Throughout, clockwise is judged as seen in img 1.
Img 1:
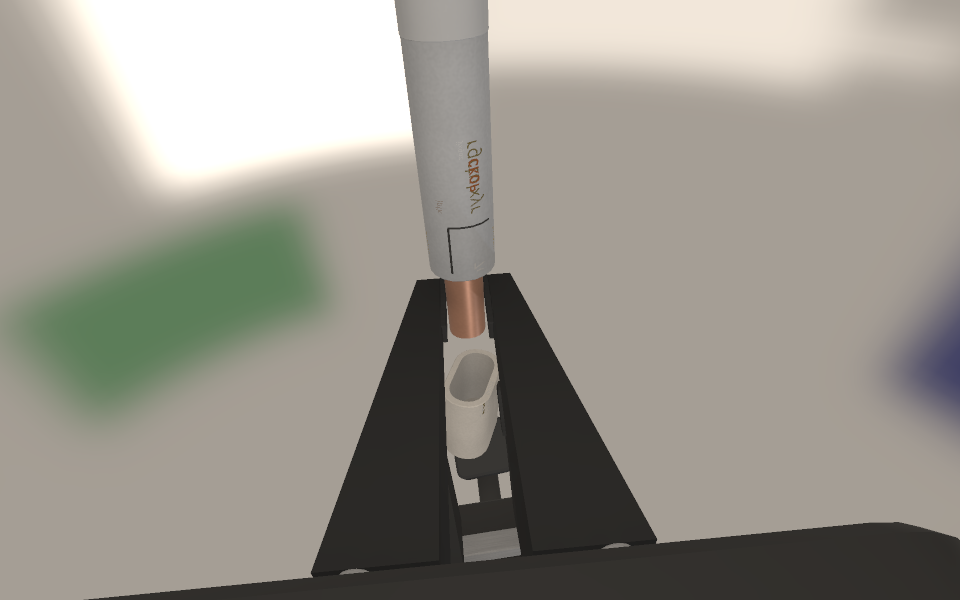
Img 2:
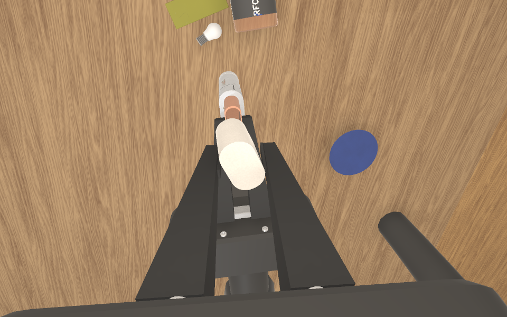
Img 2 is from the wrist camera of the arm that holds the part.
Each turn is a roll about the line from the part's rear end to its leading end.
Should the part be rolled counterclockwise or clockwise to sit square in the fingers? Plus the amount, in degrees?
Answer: counterclockwise, 23°

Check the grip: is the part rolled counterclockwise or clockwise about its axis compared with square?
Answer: clockwise

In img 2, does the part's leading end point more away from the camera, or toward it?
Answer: away
